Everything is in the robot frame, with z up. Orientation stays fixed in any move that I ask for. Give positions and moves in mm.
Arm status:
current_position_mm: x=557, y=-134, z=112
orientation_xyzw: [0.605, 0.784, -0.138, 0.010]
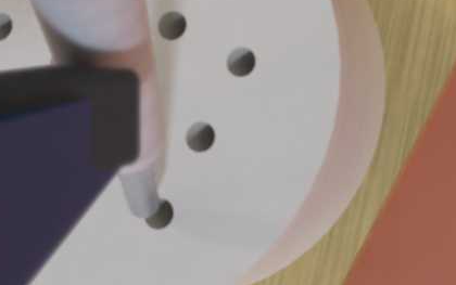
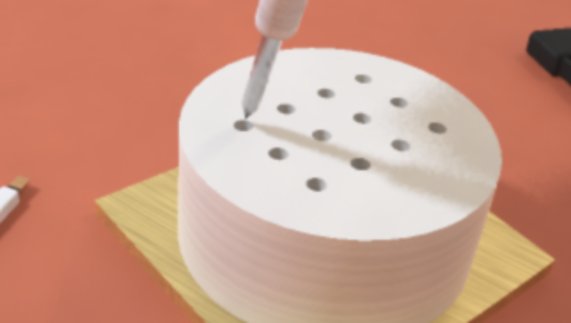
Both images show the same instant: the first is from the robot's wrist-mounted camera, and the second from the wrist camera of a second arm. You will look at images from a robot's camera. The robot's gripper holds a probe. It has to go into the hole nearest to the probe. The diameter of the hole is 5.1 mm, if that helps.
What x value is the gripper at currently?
557
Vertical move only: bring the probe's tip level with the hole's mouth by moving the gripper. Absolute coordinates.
x=557, y=-134, z=110
